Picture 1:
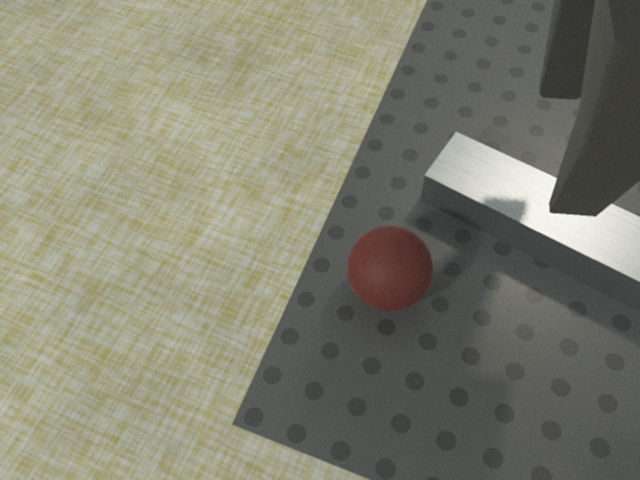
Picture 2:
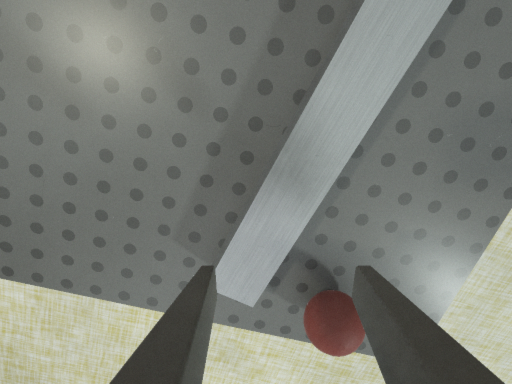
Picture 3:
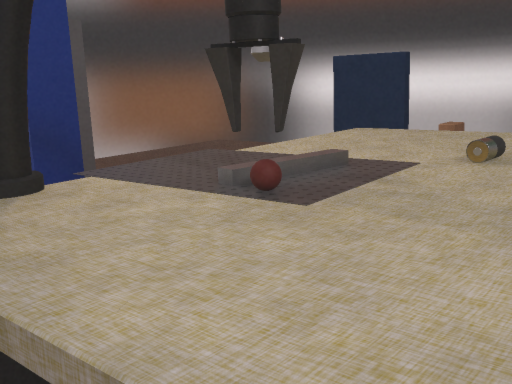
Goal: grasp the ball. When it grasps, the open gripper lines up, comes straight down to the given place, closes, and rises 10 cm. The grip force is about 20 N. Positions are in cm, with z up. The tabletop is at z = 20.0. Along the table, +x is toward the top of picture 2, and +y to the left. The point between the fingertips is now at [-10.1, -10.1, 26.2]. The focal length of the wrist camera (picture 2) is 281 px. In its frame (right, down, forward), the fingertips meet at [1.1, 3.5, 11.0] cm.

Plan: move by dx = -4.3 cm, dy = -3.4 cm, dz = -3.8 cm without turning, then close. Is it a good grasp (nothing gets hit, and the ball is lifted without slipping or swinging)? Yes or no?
No

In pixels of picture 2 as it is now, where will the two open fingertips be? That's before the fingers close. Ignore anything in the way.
[288, 299] and [383, 299]

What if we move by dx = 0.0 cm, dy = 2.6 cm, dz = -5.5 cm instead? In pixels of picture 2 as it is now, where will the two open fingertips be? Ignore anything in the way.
[184, 219] and [277, 219]

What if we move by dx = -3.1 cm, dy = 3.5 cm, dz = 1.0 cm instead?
[127, 360] and [262, 361]

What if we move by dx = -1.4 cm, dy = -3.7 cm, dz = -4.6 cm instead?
[294, 248] and [390, 248]
